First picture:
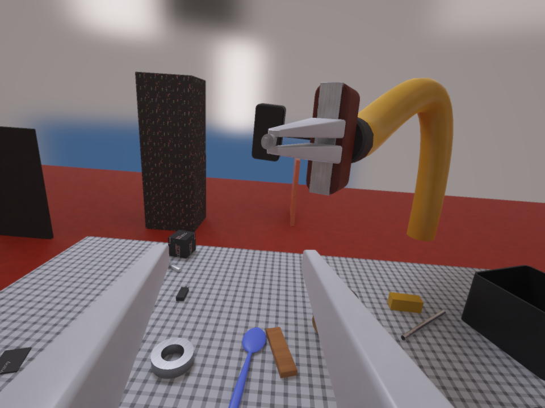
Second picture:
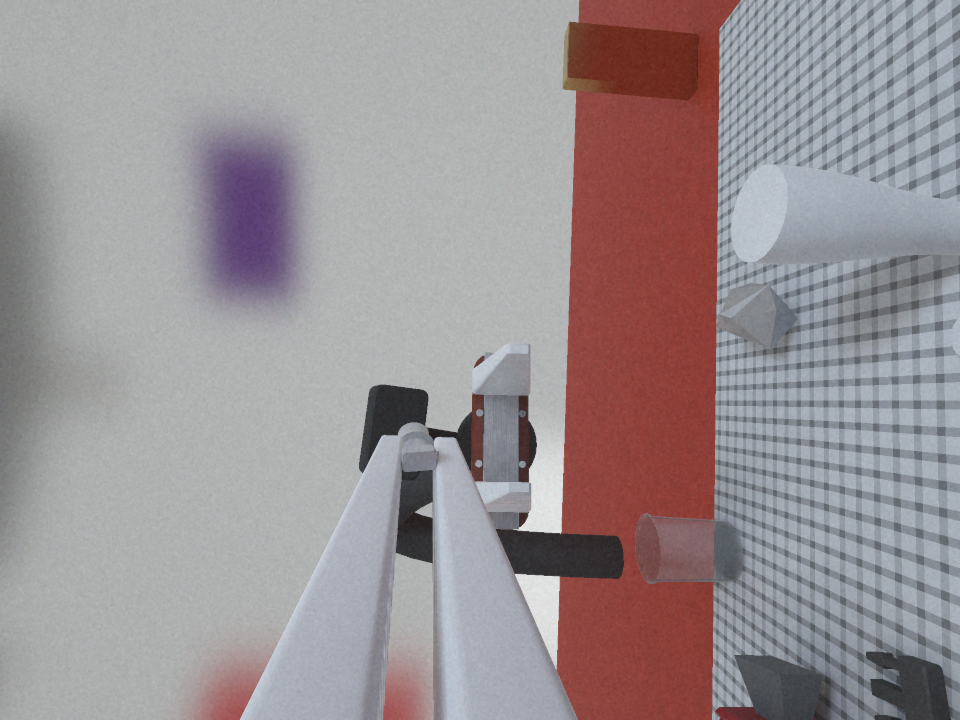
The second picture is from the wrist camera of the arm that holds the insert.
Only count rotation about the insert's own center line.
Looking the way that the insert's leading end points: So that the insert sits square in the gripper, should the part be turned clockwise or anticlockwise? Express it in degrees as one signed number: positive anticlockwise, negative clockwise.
-6
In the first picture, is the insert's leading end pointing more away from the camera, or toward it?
Toward
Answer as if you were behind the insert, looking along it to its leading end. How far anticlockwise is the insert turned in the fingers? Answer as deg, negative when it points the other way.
6
